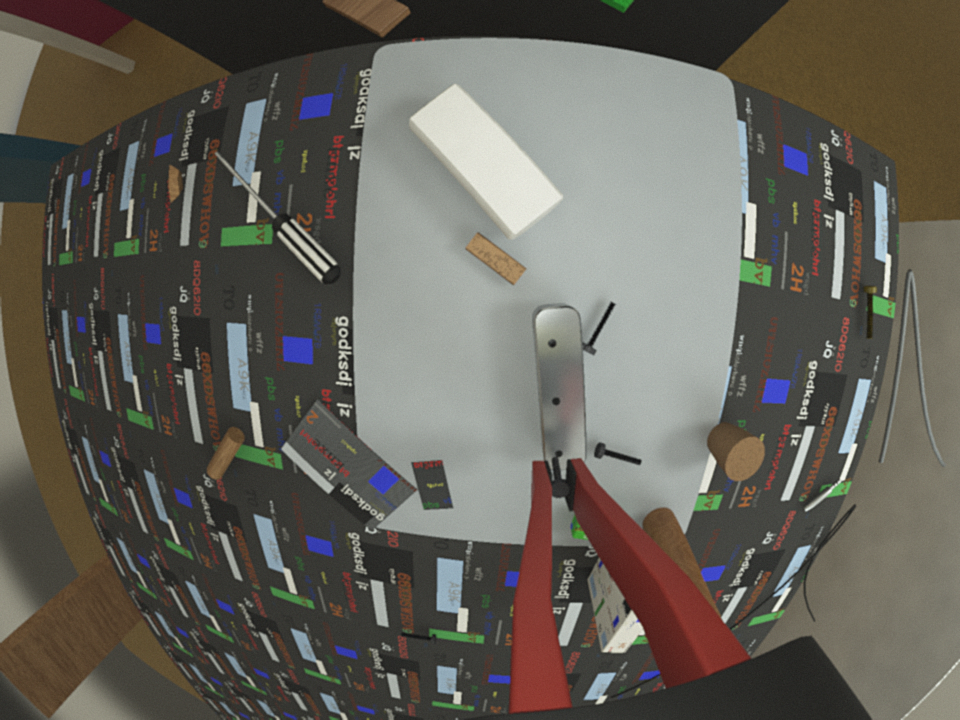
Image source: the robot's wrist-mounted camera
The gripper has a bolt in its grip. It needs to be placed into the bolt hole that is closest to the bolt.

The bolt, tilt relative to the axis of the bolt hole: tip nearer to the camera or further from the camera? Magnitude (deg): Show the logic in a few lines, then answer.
If it were straight, the bolt would be seen about 28° from end-on
It's seen about 29° from end-on
Its rear end leans 29 - 28 = 1° further from the camera, so its tip points nearer to the camera
Final answer: Nearer, 1 degree

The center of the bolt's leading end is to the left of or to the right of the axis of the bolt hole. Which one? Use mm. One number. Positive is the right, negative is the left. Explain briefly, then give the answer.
Tip at (555, 459), bolt hole at (558, 453)
Gap along the axis ≈ 3.5 mm
Pushed straight in, it lands at (554, 456)
Its miss has a component of 4.9 px to the left
Scale that way ≈ 1.85 px/mm
Offset = 4.9 / 1.85 = 2.6 mm
Final answer: -2.6

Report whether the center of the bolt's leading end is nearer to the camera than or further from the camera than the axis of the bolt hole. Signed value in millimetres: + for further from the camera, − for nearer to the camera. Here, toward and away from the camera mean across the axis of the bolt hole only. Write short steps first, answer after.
Tip at (555, 459), bolt hole at (558, 453)
Gap along the axis ≈ 3.5 mm
Pushed straight in, it lands at (554, 456)
Its miss has a component of 1.9 px further from the camera
Scale that way ≈ 1.62 px/mm
Offset = 1.9 / 1.62 = 1.2 mm
Final answer: +1.2

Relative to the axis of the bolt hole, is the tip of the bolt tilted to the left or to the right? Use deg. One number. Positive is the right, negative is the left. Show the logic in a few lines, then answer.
Tip at (555, 459)
20 mm back along its center line: (557, 479)
If it were straight, that would be at (558, 478)
The difference has a component of 1.1 px to the left
At about 2.06 px/mm, that's 1.1 / 2.06 = 0.5 mm
Its rear end leans asin(0.5 / 20) = 1° that way, so its tip points to the right
Final answer: +1

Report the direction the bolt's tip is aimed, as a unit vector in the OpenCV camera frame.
[0.10, -0.21, 0.97]

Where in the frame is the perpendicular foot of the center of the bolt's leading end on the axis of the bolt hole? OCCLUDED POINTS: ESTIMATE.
(559, 456)
